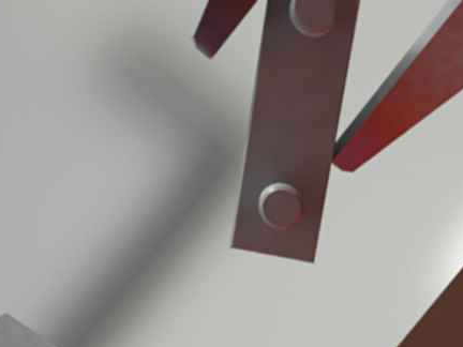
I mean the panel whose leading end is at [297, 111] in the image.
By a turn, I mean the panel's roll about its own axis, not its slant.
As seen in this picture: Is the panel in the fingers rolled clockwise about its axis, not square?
No
